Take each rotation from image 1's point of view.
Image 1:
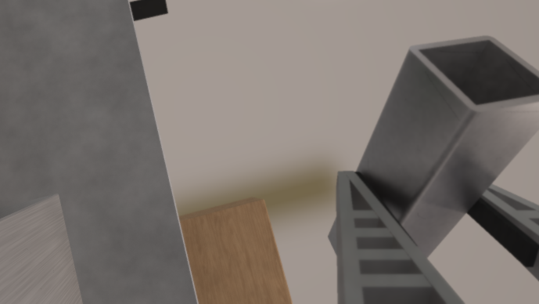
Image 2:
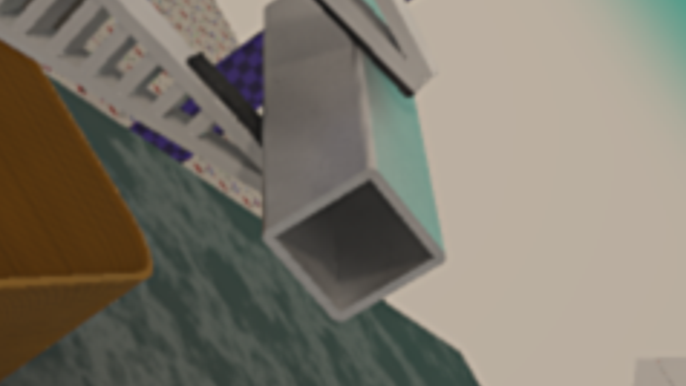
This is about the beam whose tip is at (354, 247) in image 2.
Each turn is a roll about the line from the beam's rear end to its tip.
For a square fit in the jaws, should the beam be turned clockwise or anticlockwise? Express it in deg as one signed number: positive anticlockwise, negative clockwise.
-12
